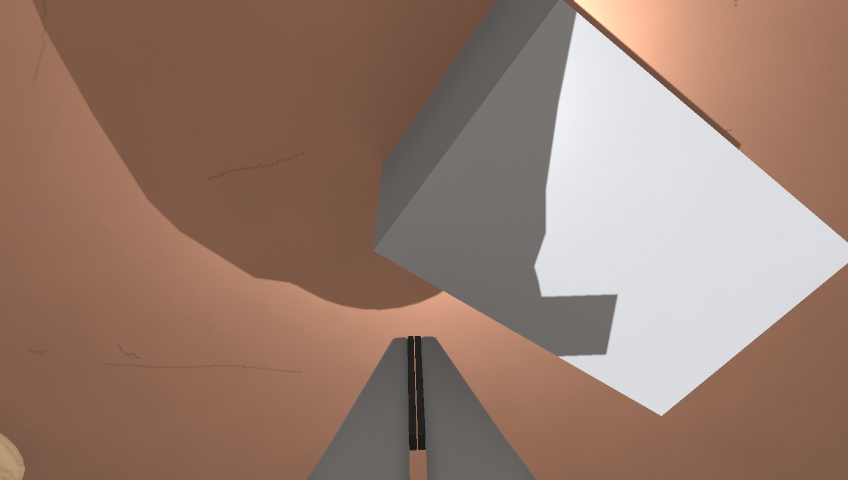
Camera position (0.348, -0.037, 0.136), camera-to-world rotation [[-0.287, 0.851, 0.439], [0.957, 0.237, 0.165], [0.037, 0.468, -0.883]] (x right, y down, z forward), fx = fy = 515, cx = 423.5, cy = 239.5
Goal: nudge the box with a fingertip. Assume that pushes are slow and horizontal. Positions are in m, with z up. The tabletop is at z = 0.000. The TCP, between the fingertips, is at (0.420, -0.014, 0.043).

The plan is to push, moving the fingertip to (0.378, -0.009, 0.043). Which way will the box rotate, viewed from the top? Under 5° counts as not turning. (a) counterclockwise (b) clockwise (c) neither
b
